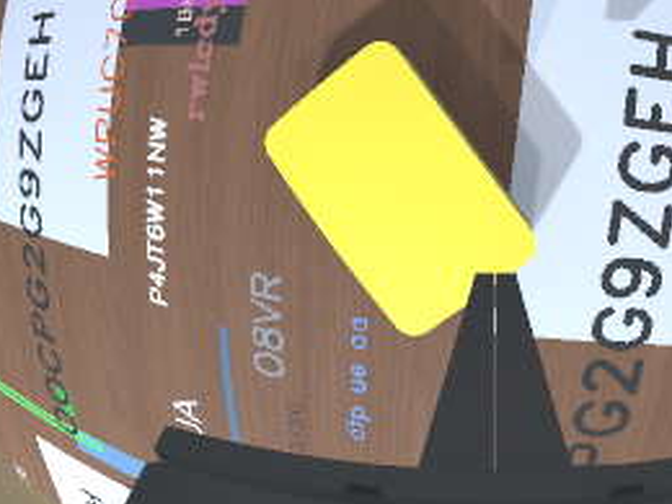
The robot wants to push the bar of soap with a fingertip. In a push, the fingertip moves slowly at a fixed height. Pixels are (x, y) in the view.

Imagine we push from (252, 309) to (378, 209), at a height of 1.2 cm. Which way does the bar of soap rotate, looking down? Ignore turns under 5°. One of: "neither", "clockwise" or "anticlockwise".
neither
